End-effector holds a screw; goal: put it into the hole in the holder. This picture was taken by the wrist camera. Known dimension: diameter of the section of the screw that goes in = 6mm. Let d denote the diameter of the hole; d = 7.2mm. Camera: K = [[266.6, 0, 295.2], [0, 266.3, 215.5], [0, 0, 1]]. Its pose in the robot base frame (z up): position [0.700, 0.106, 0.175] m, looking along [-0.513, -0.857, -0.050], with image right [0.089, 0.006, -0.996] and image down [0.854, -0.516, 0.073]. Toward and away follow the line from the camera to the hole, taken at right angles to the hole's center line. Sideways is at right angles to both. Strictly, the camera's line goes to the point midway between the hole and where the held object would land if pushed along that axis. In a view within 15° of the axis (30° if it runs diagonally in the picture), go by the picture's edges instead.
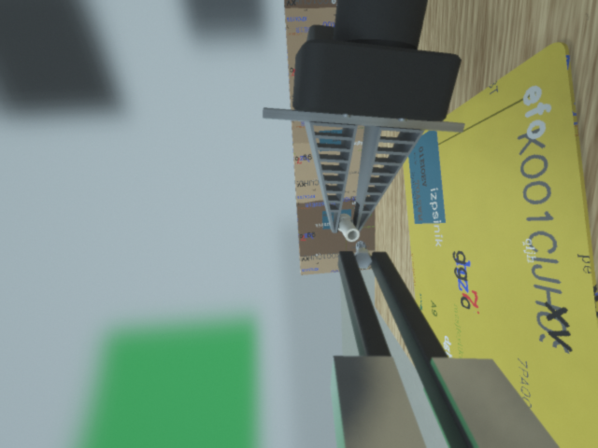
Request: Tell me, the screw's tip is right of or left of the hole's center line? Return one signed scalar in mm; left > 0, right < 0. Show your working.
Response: Tip at (360, 245), hole at (352, 235)
Gap along the axis ≈ 17.2 mm
Pushed straight in, it lands at (352, 233)
Its miss has a component of 1.4 px right
Scale that way ≈ 1.44 px/mm
Offset = 1.4 / 1.44 = 1.0 mm
=> -1.0
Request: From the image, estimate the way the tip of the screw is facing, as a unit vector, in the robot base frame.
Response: [-0.63, -0.73, -0.26]
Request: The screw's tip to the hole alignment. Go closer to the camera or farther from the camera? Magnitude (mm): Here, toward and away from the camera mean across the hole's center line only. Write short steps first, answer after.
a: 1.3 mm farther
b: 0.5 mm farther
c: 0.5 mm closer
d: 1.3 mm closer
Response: Tip at (360, 245), hole at (352, 235)
Gap along the axis ≈ 17.2 mm
Pushed straight in, it lands at (352, 233)
Its miss has a component of 1.6 px closer to the camera
Scale that way ≈ 1.22 px/mm
Offset = 1.6 / 1.22 = 1.3 mm
=> a
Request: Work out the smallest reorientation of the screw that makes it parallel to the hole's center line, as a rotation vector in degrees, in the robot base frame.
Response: [-10, 13, -13]
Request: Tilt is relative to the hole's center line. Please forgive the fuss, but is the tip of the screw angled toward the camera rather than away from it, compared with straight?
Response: No
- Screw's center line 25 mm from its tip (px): (362, 258)
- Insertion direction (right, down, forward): [-0.11, -0.39, 0.92]
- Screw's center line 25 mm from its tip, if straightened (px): (375, 266)
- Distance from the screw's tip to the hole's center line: 1.7 mm
